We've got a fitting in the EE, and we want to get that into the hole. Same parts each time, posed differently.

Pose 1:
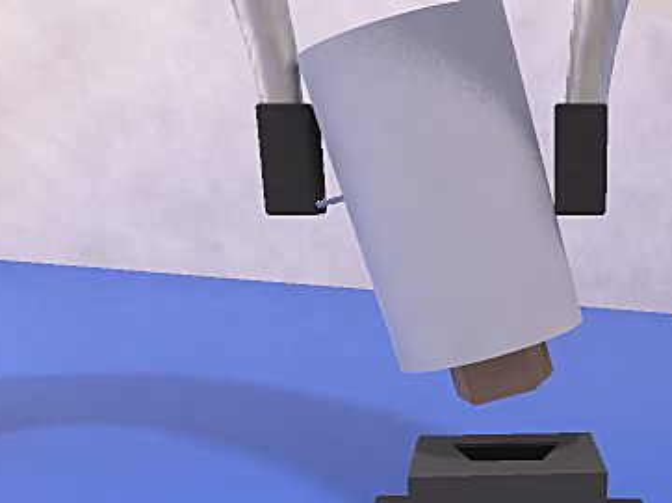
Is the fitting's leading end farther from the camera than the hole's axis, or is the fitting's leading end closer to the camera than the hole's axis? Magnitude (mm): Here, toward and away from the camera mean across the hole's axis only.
farther, 0.1 mm

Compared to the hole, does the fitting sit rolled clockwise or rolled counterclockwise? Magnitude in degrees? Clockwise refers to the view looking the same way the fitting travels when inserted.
clockwise, 3°

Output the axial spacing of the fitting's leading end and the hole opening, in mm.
11.1 mm

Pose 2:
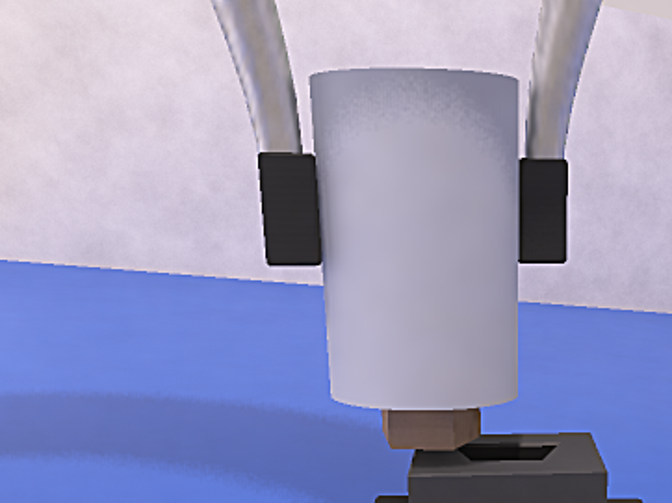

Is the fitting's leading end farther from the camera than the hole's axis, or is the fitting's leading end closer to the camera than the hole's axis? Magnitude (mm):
closer, 0.2 mm

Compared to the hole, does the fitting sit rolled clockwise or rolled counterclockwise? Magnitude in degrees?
clockwise, 8°

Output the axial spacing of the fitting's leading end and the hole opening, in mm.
2.1 mm

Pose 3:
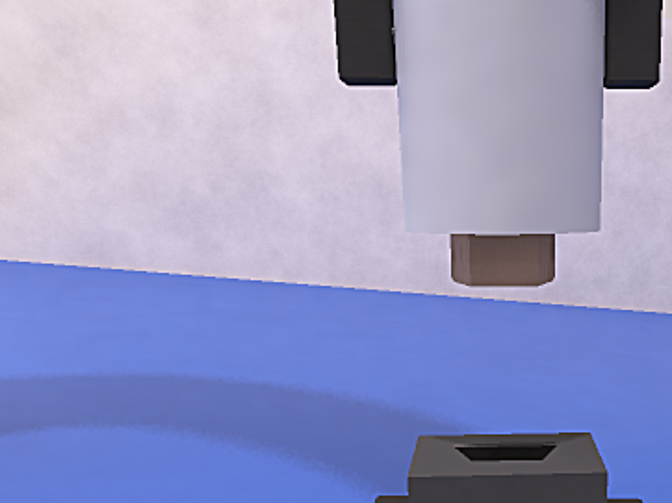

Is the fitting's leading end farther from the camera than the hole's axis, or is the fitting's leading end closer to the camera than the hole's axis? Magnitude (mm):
0.0 mm

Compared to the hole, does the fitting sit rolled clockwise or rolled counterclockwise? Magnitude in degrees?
0°

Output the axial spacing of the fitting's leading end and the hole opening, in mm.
29.9 mm

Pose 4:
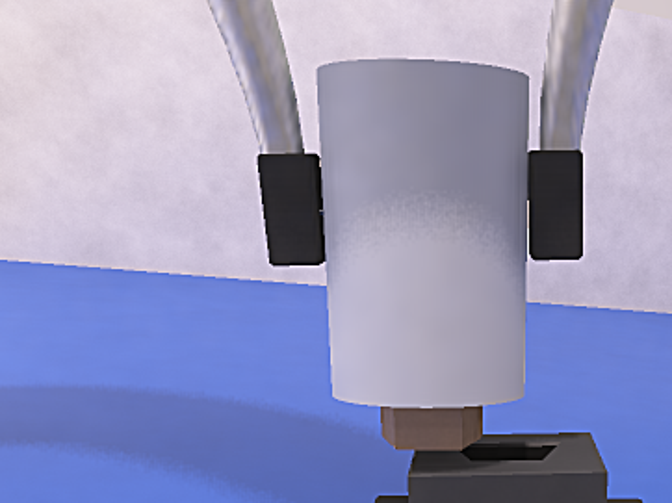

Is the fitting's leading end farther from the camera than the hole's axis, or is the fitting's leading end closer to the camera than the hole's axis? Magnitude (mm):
closer, 3.4 mm

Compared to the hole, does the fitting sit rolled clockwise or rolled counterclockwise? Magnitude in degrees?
clockwise, 1°

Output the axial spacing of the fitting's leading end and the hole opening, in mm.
2.8 mm

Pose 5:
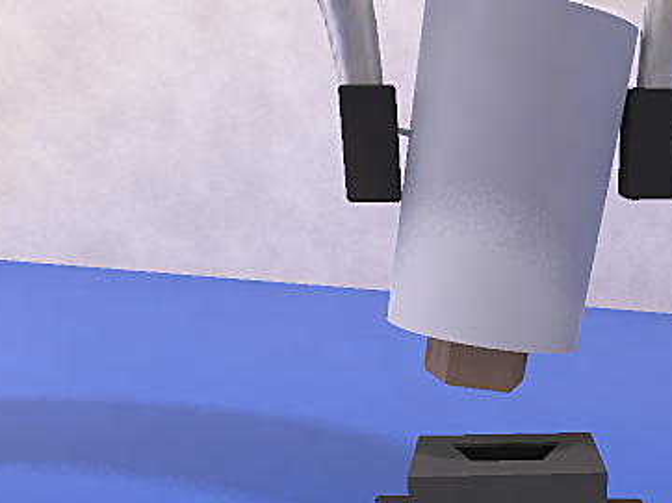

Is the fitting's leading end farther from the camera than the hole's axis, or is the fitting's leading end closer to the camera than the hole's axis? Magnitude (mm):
closer, 1.0 mm

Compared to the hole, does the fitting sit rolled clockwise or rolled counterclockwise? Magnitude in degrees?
counterclockwise, 5°

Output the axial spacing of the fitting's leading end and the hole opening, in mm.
13.0 mm

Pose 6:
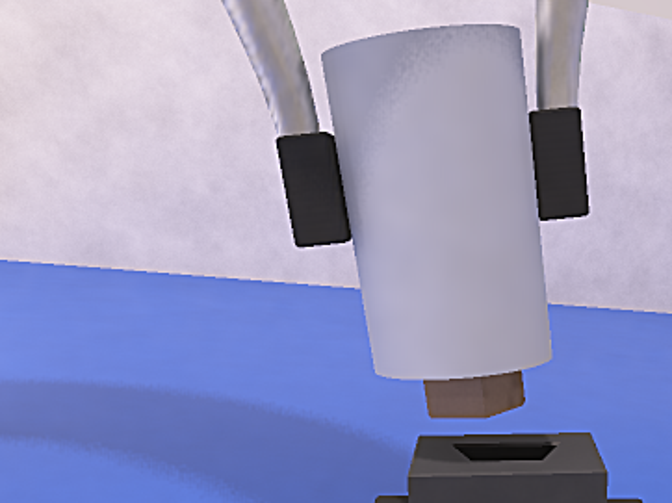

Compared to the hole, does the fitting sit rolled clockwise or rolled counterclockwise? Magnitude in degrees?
clockwise, 27°

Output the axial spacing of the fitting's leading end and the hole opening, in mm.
7.5 mm

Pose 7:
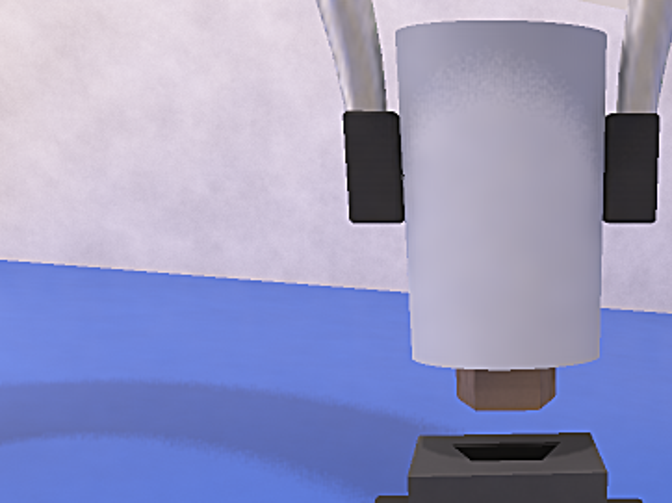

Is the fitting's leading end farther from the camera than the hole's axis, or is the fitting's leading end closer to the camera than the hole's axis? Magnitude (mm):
closer, 0.1 mm

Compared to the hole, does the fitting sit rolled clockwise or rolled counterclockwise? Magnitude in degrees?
0°

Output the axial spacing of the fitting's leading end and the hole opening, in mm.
8.7 mm

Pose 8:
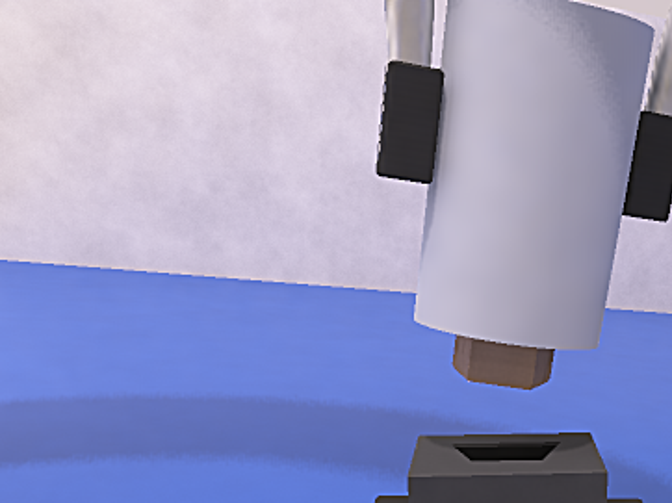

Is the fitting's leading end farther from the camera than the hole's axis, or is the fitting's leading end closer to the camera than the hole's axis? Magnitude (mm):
farther, 1.9 mm

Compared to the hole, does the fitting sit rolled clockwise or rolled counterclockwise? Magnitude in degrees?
clockwise, 3°

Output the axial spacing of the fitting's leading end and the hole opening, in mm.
12.7 mm
